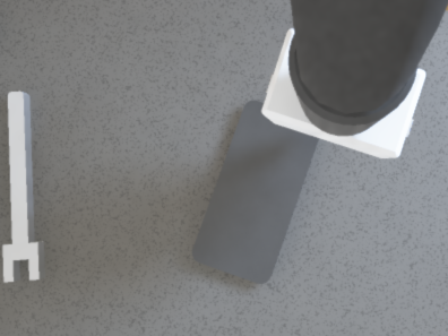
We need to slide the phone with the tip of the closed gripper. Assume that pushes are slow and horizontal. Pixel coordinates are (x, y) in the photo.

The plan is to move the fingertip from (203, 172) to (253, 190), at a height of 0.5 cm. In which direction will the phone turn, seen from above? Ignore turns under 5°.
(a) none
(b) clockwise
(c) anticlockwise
a
